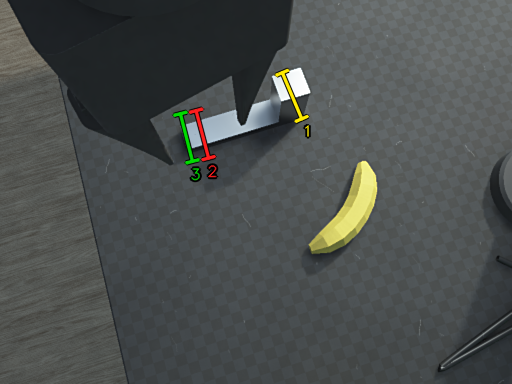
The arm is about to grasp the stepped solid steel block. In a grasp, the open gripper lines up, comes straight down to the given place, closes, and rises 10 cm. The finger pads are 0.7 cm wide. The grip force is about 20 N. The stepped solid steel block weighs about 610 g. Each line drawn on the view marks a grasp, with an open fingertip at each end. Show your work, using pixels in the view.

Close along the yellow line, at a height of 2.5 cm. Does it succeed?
Open fingertips: (282, 72) and (301, 118)
Way in: clear.
The fingers overlap it by 3.5 cm from their tips.
Width at the pads: 2.7 cm
Once gripped, the pads press on it head-on.
Weight: about 610 g
Center of mass: (264, 110), 3.2 cm horizontally from the middle of where it's gripped
The pads can hold that.
Answer: Yes
